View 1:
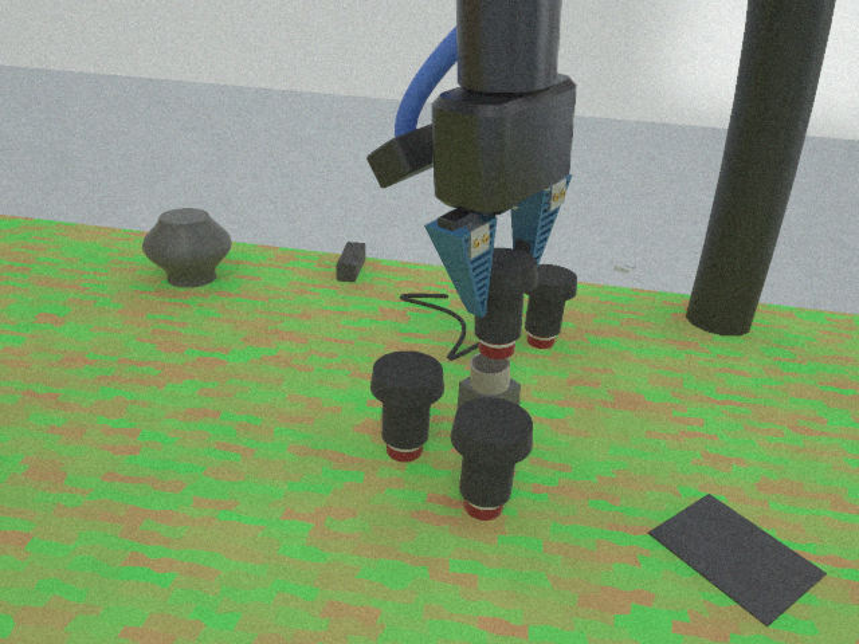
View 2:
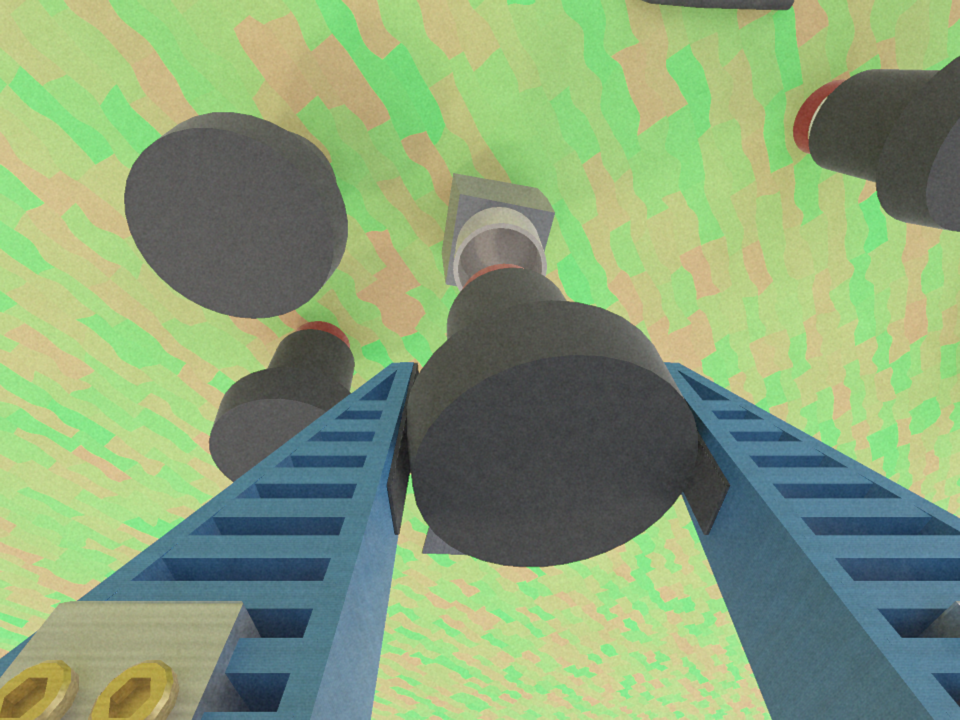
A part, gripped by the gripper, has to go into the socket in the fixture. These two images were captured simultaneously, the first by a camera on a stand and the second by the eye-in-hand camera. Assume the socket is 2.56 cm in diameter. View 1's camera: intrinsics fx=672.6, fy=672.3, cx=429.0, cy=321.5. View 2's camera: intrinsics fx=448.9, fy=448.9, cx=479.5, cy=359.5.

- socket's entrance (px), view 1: [490, 362]
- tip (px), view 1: [496, 350]
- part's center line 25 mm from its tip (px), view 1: [498, 318]
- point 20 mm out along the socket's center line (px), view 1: [490, 339]
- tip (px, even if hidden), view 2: [501, 304]
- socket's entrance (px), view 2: [500, 270]
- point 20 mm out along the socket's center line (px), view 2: [502, 297]
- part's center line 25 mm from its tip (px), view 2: [514, 347]
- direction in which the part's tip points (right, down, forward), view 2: [-0.09, -0.51, 0.85]
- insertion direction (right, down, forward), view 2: [0.00, -0.54, 0.84]
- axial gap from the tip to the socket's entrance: 13 mm
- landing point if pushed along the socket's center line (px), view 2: [499, 286]
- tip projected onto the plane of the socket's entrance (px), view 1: [496, 365]
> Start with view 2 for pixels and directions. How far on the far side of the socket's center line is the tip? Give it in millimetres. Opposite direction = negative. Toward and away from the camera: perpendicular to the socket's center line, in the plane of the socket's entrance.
+5
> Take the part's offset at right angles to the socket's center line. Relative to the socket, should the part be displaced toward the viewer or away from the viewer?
Toward the viewer
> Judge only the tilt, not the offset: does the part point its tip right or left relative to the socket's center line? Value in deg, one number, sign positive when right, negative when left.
-5.2
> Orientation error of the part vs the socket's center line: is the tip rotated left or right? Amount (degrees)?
5.2 degrees left
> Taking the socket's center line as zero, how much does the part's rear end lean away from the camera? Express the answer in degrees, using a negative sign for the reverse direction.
-1.0
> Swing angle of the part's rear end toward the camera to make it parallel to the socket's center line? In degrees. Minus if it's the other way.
-1.0
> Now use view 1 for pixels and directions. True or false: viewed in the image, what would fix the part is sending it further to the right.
False
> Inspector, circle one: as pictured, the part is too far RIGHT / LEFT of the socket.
Right
